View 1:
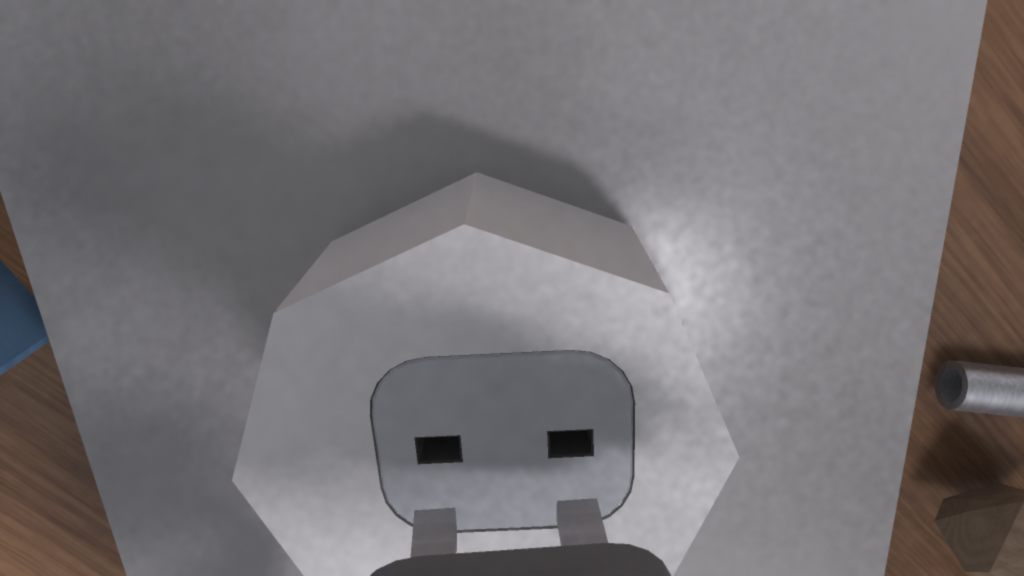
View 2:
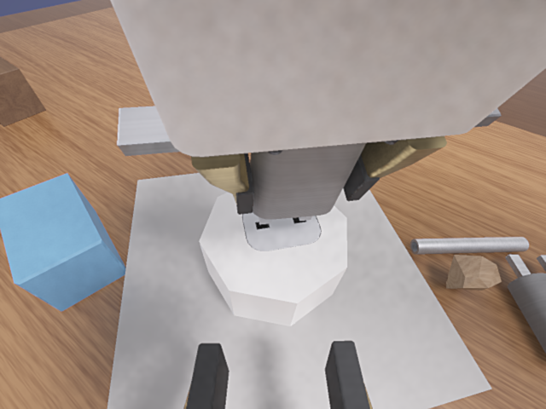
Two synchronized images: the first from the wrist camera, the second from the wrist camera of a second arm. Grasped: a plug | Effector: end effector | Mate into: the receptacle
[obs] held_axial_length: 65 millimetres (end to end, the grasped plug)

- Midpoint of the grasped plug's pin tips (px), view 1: (506, 511)
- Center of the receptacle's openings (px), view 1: (504, 446)
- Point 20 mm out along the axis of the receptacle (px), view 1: (502, 529)
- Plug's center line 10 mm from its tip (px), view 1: (510, 561)
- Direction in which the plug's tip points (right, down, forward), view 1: [-0.08, -0.42, 0.90]
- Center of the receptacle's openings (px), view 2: (281, 222)
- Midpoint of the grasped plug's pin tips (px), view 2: (284, 219)
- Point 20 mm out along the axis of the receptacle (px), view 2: (283, 199)
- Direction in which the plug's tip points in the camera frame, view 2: [-0.12, 0.60, 0.79]
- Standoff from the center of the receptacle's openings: 10 mm
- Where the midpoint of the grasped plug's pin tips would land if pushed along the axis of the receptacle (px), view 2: (283, 229)
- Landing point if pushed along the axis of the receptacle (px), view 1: (507, 473)

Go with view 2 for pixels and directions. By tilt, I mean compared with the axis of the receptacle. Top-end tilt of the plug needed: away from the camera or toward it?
The top end needs tilting 2.4° away from the camera.

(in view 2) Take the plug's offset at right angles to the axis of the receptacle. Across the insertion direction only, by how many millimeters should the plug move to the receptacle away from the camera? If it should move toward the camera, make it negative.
+5 mm

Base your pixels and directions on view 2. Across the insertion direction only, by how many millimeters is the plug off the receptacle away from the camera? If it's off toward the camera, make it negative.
-5 mm

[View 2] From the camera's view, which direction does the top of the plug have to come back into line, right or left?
Left

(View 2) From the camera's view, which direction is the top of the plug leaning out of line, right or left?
Right

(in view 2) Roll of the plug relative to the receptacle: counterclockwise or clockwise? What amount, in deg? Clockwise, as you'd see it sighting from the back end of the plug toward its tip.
1.9° clockwise
